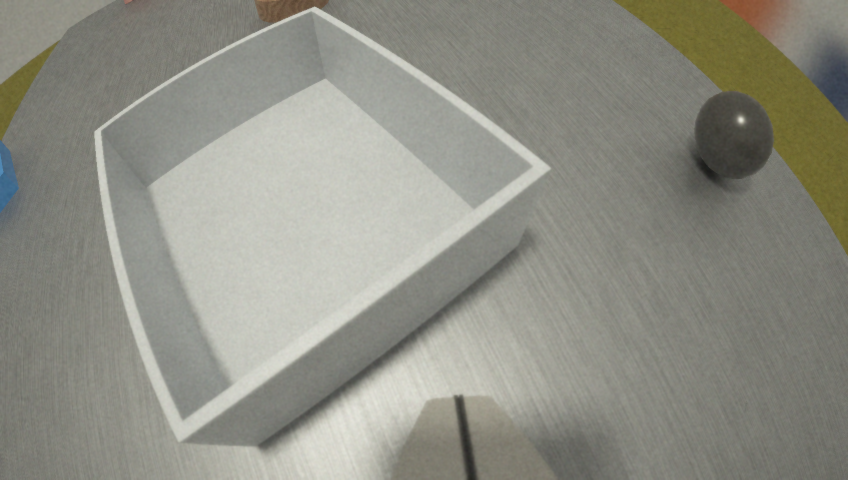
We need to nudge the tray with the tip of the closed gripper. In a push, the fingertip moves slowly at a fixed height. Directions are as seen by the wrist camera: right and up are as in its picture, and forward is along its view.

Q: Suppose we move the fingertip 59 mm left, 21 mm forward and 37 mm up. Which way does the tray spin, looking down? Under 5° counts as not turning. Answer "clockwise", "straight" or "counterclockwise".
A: clockwise
